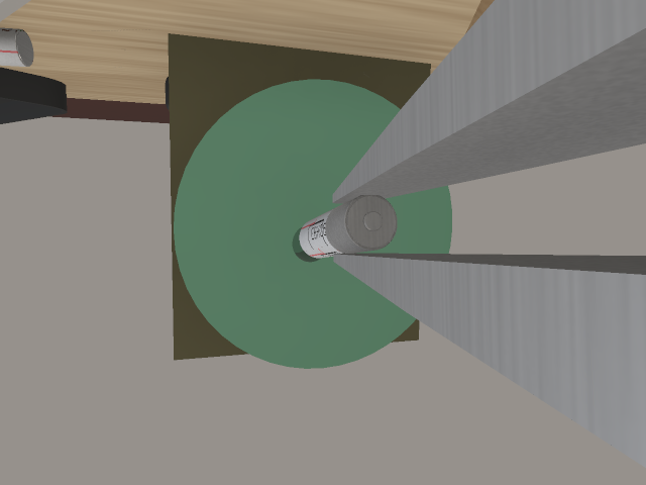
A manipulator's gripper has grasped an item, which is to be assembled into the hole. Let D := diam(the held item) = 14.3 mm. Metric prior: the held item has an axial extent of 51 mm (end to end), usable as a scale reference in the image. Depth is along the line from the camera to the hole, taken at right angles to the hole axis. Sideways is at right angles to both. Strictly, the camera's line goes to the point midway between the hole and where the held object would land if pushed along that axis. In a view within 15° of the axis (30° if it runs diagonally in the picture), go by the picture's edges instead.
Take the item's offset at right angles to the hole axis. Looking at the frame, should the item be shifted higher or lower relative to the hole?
Lower
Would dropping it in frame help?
Yes
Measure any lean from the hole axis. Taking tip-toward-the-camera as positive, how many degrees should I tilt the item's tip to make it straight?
4 degrees
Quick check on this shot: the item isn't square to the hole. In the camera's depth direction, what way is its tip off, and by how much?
Away from the camera, 4°
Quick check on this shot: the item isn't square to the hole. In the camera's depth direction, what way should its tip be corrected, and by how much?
Toward the camera, 4°
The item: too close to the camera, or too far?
Too close
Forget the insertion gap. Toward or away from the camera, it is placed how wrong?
Too much toward the camera
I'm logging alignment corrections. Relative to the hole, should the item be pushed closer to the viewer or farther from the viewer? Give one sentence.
It should be pushed farther from the viewer.
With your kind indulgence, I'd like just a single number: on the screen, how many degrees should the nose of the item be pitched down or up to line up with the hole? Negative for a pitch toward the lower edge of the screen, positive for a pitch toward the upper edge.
+10°
